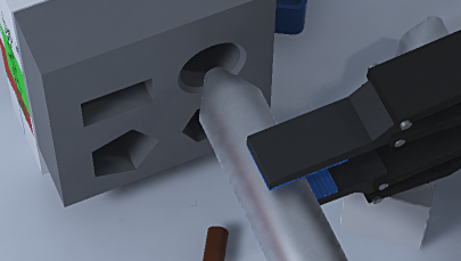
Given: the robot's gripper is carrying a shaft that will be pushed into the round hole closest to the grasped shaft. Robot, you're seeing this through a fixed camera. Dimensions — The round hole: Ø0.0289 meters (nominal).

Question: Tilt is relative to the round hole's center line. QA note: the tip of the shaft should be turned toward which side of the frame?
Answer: Left
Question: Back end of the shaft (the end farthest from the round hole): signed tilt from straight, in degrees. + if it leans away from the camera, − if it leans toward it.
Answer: 7°
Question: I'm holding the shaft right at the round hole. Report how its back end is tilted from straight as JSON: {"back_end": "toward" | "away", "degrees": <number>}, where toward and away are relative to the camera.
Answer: {"back_end": "away", "degrees": 7}
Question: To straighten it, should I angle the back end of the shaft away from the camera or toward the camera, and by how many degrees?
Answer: Toward the camera, 7 degrees
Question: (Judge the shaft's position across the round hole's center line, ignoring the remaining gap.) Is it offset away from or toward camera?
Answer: Toward
